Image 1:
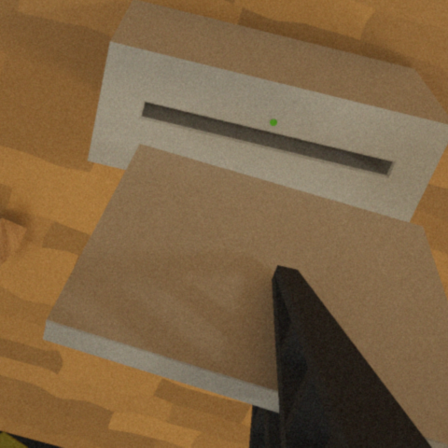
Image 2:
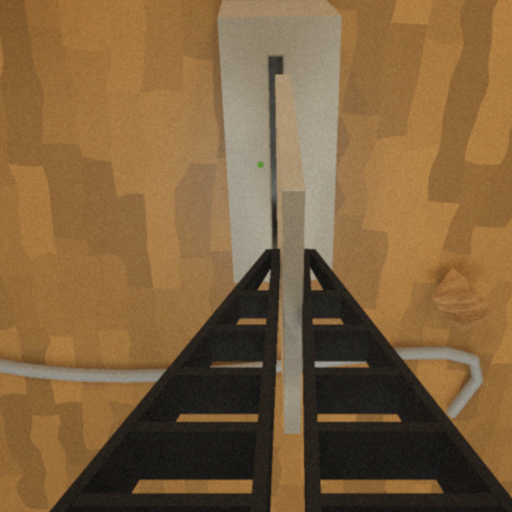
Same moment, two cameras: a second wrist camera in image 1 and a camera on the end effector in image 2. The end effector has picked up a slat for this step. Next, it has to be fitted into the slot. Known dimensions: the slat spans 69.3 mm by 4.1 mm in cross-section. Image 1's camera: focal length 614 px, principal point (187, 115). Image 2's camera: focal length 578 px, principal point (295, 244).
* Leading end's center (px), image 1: (277, 191)
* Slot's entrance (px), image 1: (267, 140)
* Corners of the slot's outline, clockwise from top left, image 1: (144, 102), (393, 162), (387, 176), (140, 117)
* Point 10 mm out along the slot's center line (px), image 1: (269, 158)
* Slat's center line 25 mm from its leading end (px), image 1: (273, 253)
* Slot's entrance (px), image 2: (277, 164)
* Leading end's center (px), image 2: (283, 188)
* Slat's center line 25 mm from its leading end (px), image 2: (286, 235)
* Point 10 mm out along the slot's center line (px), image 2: (278, 175)
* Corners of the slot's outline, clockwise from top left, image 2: (268, 56), (283, 56), (285, 253), (272, 253)
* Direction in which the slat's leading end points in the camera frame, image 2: [-0.05, -0.58, 0.81]
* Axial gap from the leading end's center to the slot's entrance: 23 mm
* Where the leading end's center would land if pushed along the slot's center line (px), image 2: (279, 159)
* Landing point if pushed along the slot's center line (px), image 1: (271, 143)
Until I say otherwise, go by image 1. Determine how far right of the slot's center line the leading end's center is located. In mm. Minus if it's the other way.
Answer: 1
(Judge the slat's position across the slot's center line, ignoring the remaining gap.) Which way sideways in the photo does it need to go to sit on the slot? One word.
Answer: left
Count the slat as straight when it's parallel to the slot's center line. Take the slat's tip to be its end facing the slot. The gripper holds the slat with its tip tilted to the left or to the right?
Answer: The tip is tilted to the right.
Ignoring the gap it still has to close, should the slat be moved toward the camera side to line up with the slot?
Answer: Yes
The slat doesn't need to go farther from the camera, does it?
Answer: No, it doesn't.
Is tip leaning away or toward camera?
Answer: away
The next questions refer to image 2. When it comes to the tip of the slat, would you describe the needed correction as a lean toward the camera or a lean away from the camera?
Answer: Away
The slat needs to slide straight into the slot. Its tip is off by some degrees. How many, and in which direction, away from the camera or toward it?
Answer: 6 degrees, toward the camera.
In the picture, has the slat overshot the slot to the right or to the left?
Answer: It has overshot to the right.
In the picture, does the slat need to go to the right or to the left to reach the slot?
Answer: It needs to go to the left.
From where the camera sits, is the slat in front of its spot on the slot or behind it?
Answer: in front
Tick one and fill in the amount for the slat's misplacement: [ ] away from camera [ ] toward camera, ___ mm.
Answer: Toward camera, 1 mm
